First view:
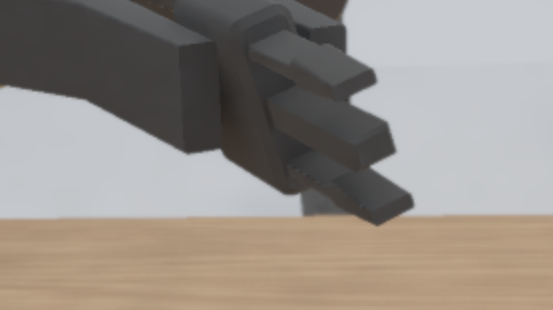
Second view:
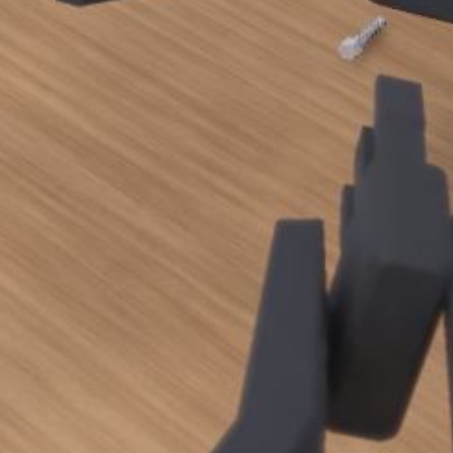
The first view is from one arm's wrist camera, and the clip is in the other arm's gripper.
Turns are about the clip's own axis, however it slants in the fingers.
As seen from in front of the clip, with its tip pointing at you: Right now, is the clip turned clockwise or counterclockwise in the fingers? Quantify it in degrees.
16° counterclockwise
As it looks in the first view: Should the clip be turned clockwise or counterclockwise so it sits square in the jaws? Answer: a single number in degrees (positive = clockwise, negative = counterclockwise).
16
